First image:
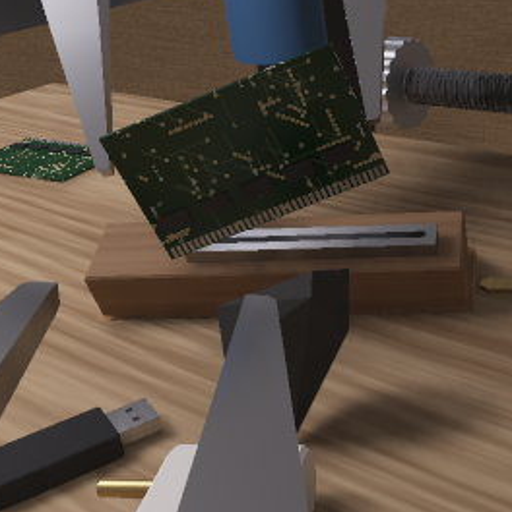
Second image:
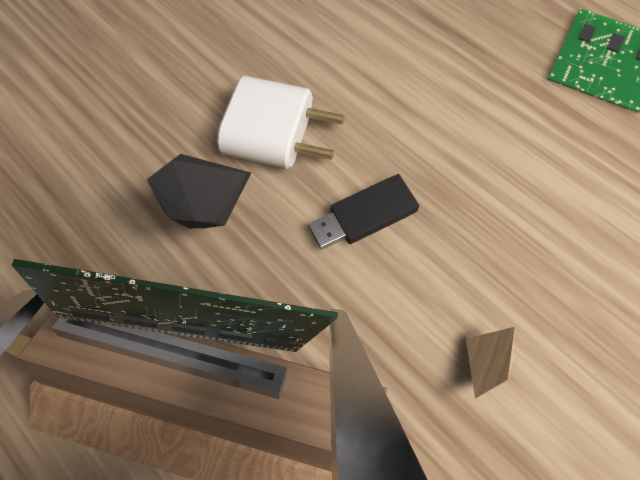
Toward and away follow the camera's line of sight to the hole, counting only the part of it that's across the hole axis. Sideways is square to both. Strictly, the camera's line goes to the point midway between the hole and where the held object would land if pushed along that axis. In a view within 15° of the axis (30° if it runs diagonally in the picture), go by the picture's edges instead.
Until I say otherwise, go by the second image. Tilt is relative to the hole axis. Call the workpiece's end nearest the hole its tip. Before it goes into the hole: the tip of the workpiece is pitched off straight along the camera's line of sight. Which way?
Away from the lens
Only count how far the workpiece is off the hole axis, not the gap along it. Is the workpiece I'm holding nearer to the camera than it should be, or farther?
It's nearer than it should be.
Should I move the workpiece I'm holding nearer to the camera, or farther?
I should move it farther.
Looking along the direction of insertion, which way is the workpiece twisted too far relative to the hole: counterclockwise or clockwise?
counterclockwise
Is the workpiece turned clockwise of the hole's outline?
No.
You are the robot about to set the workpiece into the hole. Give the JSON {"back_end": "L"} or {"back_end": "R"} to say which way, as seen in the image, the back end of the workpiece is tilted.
{"back_end": "R"}
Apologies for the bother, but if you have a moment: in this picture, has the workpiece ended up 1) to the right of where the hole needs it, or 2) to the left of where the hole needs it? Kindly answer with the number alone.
1
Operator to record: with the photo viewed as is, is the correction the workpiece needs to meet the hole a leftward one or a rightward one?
Leftward
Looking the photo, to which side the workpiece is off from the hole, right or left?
Right
